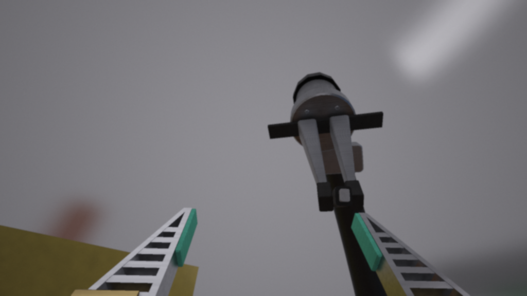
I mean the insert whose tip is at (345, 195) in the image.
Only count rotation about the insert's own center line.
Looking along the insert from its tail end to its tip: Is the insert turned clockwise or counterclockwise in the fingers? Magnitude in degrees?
Counterclockwise, 4 degrees
